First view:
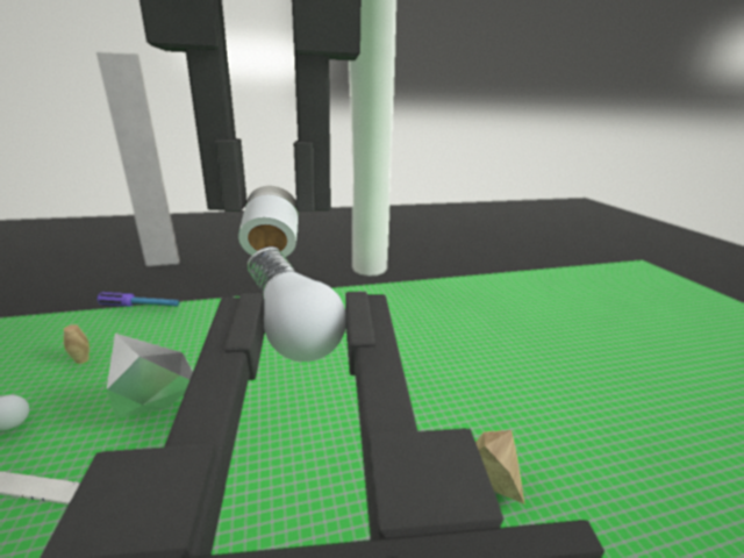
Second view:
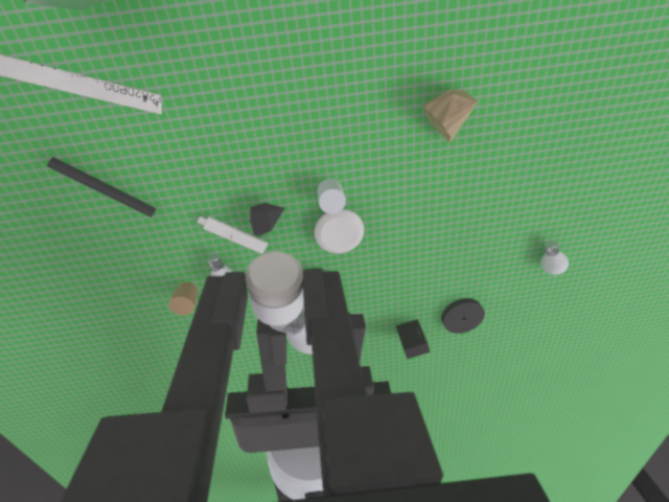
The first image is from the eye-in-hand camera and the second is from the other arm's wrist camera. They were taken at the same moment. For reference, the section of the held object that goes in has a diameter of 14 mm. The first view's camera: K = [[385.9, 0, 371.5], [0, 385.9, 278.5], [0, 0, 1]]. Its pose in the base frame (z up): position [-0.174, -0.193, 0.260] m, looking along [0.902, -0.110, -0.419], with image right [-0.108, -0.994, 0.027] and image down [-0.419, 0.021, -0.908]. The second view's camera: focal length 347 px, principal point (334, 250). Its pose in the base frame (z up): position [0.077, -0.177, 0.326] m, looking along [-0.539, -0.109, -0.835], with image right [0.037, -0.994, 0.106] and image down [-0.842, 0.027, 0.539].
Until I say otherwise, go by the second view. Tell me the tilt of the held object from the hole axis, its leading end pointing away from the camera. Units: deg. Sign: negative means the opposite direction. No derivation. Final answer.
-7
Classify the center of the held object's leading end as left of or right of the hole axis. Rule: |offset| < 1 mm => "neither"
neither
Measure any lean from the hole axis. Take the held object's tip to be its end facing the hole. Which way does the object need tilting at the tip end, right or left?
Right
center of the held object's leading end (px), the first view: (263, 259)
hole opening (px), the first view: (267, 239)
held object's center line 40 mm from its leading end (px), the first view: (320, 341)
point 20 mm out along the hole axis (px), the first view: (262, 274)
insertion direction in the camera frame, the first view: [-0.09, -0.71, 0.70]
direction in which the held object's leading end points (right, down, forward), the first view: [-0.58, -0.70, 0.42]
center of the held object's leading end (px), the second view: (278, 314)
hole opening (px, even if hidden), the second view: (277, 302)
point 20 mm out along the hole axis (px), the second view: (280, 322)
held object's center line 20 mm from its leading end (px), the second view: (301, 323)
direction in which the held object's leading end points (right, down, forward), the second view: [-0.44, -0.36, -0.82]
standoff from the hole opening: 12 mm
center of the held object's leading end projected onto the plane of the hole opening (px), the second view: (277, 302)
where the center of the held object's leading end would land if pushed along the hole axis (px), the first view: (267, 239)
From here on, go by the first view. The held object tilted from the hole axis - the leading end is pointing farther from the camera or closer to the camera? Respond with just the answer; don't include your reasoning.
closer
